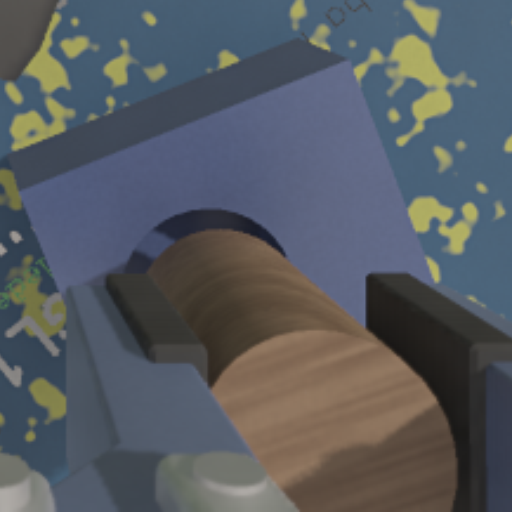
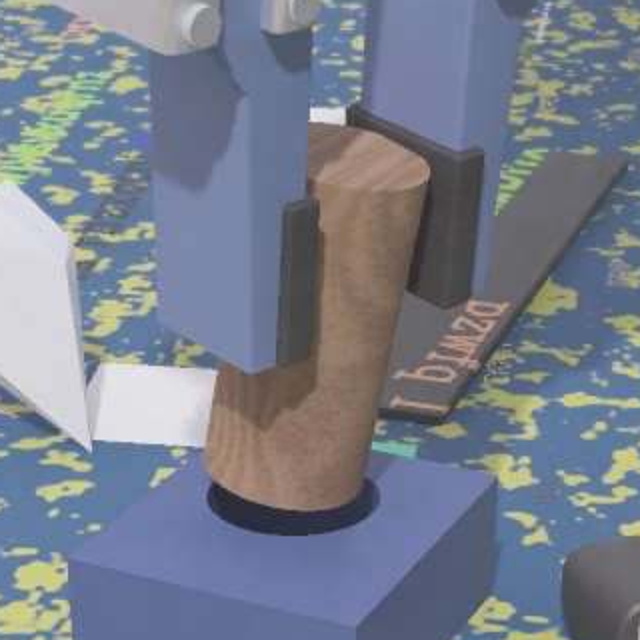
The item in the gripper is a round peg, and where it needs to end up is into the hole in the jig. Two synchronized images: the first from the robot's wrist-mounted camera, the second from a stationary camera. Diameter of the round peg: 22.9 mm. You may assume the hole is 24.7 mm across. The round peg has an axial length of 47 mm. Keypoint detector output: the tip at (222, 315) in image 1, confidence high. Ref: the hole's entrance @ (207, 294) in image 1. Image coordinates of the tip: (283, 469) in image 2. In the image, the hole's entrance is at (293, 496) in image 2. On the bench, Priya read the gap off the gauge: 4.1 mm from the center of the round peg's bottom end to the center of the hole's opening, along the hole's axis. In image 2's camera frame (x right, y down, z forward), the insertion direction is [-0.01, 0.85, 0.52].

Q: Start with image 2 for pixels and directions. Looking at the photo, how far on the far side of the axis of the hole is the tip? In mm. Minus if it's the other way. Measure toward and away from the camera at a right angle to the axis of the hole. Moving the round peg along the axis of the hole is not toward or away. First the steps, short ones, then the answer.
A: Image 2: tip at (283, 469), hole at (293, 496)
Image 1: tip at (222, 315), hole at (207, 294)
Let g be the gap along the axis, d the offset away from image 2's camera, and s the offset to the right in image 2
s ≈ -1.4 mm
In image 2 it looks 3.8 mm out along the axis: 0.9 g + 0.44 d = 3.8
In image 1 it looks 0.1 mm across the axis (right is positive): -0.97 d - 0.24 s = 0.1
Solving: g = 4.1 mm, d = 0.2 mm
Answer: 0.2
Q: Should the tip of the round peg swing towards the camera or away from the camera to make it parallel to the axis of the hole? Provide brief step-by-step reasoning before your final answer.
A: If it were straight, the round peg would be seen about 64° from end-on
It's seen about 62° from end-on
Its back end leans 64 - 62 = 2° towards the camera, so its tip points away from the camera
Answer: towards
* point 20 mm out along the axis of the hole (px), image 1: (254, 363)
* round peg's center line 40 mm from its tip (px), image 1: (303, 432)
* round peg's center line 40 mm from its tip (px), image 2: (334, 202)
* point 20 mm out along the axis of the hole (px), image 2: (293, 364)
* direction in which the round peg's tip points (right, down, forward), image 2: [-0.18, 0.82, 0.55]
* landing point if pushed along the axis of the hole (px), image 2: (283, 495)
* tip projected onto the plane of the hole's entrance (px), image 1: (214, 302)
